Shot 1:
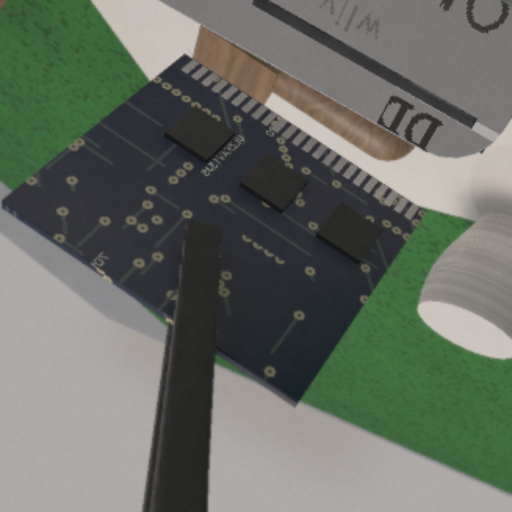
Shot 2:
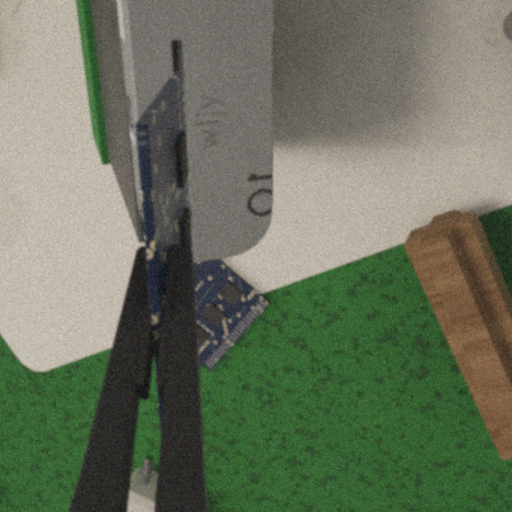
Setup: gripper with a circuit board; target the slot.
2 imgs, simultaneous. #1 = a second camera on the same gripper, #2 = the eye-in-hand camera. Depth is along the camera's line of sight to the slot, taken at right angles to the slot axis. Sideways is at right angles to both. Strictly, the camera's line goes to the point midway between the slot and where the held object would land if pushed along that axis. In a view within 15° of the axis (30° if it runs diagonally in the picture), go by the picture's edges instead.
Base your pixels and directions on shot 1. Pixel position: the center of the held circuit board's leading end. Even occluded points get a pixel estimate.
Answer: (303, 134)
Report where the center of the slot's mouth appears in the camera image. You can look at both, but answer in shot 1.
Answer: (364, 61)
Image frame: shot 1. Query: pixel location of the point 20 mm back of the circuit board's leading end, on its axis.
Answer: (240, 202)
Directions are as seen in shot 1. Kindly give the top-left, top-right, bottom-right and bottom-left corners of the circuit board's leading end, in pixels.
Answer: (187, 54), (424, 209), (420, 215), (186, 61)
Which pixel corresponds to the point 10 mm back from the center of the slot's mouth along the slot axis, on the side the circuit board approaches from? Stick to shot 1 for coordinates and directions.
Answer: (351, 75)
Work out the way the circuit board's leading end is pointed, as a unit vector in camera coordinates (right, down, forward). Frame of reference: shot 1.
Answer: [0.47, -0.64, 0.61]
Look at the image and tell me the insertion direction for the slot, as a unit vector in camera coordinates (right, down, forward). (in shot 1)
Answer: [0.28, -0.49, 0.82]
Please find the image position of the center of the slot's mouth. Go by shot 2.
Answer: (183, 150)
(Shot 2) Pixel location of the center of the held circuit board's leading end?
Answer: (186, 198)
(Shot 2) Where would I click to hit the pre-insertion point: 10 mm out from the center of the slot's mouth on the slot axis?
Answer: (192, 164)
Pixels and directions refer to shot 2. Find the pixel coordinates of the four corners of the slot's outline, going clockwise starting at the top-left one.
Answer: (170, 40), (182, 39), (193, 244), (184, 245)
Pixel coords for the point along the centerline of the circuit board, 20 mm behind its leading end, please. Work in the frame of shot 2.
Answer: (174, 235)
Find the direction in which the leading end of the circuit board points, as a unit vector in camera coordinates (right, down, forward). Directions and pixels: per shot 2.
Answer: [0.00, -0.44, 0.90]
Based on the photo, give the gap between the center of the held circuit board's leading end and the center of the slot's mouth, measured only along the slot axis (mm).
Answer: 30
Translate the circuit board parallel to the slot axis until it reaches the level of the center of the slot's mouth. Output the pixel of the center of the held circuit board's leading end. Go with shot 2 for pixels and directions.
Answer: (159, 148)
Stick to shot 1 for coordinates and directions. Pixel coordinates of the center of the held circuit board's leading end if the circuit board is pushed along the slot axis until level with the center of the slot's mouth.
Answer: (347, 84)
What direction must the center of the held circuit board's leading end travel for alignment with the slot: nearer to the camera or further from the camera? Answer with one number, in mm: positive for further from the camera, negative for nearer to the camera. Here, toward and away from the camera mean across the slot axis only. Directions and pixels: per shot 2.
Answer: 3
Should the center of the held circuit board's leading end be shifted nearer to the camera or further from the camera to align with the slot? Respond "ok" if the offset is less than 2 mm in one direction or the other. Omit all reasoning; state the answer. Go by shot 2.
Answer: Further
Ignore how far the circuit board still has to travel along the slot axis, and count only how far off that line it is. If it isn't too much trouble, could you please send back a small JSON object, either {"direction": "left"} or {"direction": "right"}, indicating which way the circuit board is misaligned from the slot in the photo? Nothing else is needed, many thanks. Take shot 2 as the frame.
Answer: {"direction": "left"}
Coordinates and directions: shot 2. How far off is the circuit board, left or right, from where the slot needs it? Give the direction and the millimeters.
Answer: 5 mm left
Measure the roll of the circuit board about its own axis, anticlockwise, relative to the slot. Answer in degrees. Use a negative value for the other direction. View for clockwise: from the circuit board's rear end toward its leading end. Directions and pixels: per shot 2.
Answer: -0.7
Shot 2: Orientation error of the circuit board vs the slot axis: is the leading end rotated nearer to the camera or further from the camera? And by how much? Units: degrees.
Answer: 12.6 degrees further
